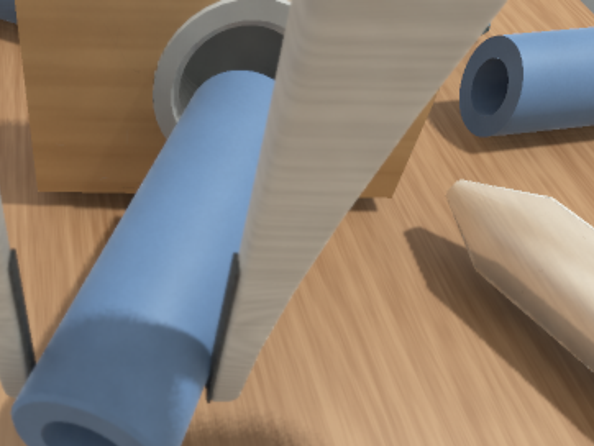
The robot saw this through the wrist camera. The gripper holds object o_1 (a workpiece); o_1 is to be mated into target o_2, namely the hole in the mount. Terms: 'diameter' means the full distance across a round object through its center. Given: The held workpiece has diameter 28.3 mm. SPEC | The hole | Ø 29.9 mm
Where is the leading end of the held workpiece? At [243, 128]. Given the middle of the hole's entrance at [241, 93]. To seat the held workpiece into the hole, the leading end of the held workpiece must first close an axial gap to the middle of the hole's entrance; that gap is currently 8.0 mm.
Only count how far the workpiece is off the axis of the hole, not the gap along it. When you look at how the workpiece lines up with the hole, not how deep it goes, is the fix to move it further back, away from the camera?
No

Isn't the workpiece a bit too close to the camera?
No

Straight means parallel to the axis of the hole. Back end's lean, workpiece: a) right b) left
b
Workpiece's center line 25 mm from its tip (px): [211, 194]
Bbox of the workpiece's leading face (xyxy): [186, 70, 302, 179]
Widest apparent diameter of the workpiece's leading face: 119 px
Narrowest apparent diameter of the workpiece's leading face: 106 px
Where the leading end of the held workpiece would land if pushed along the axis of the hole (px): [239, 109]
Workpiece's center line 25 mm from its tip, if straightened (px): [253, 196]
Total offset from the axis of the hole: 4.1 mm
